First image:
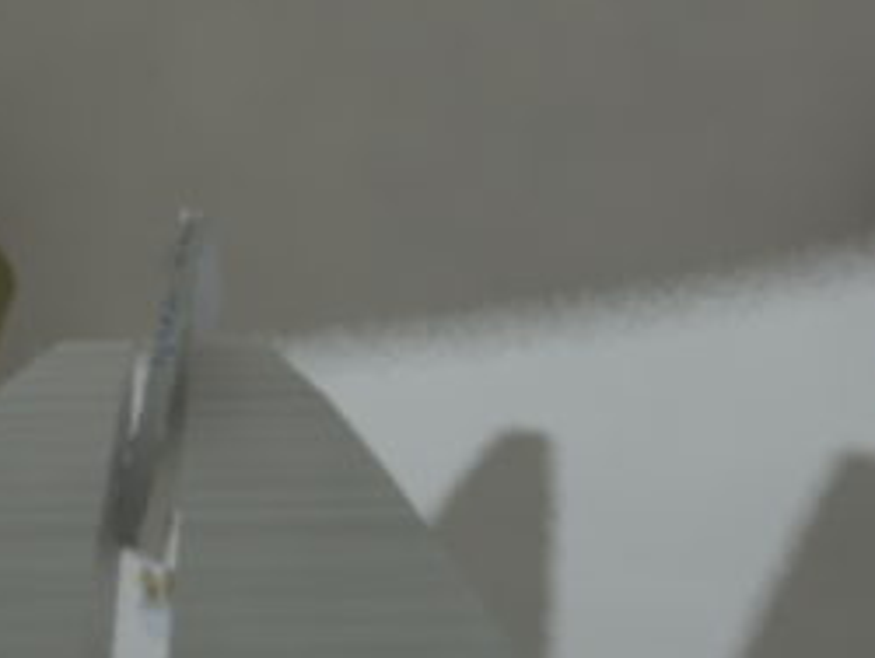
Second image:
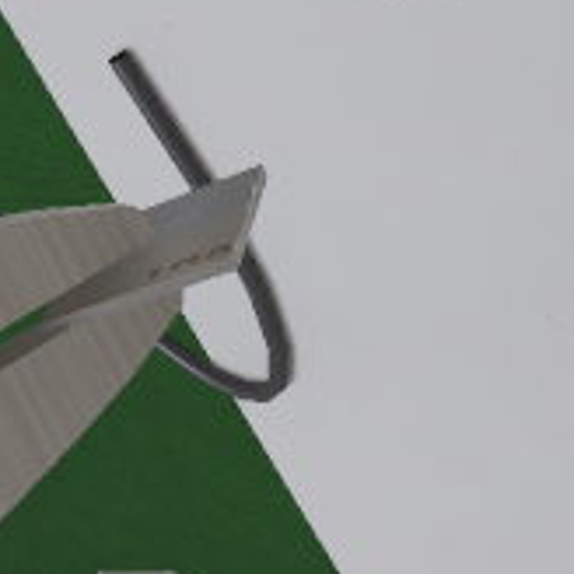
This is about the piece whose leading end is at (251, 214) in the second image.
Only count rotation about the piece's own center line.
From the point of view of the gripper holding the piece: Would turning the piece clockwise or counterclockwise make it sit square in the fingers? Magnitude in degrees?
Counterclockwise, 12°

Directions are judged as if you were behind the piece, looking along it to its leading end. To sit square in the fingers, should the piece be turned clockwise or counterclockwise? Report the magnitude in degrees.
Counterclockwise, 12°

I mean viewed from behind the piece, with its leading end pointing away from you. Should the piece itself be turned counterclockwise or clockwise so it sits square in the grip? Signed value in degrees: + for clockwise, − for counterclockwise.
-12

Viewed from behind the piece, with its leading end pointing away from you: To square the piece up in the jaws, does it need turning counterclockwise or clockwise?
Counterclockwise
